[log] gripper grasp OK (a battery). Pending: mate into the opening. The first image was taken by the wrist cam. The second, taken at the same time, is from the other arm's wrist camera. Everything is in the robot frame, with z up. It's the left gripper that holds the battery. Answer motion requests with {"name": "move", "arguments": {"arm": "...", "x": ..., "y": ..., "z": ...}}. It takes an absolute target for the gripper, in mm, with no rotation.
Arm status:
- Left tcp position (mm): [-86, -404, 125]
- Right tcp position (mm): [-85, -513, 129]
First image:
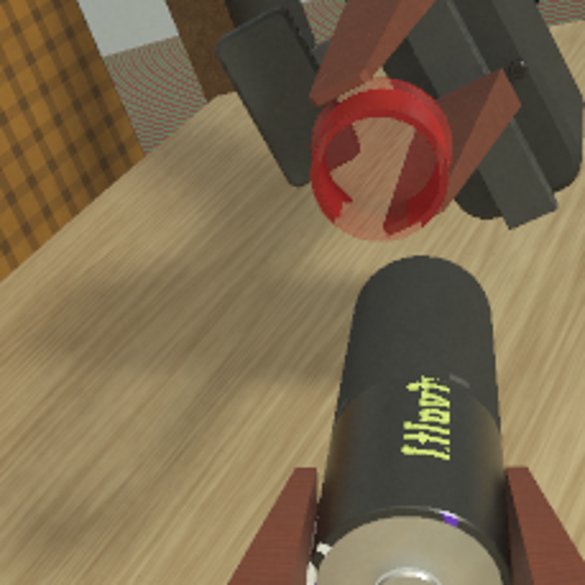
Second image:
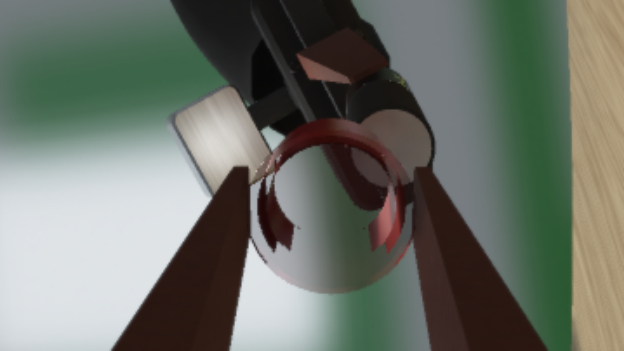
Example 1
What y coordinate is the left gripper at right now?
-404

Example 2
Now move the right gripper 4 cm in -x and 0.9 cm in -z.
{"name": "move", "arguments": {"arm": "right", "x": -125, "y": -513, "z": 120}}
